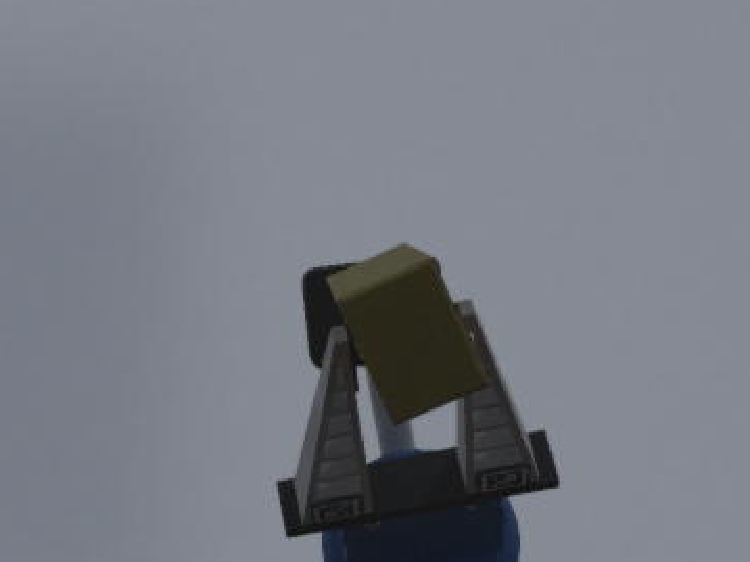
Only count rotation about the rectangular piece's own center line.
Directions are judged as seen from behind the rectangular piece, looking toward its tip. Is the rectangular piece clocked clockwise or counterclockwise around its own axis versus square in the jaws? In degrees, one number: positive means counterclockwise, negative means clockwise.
-13

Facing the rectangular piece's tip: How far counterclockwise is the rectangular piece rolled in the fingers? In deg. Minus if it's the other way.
13

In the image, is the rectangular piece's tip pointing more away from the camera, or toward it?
toward

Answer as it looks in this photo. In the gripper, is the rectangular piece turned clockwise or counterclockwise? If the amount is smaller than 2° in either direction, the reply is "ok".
counterclockwise

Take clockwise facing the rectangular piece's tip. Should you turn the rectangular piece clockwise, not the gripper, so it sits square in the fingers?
yes
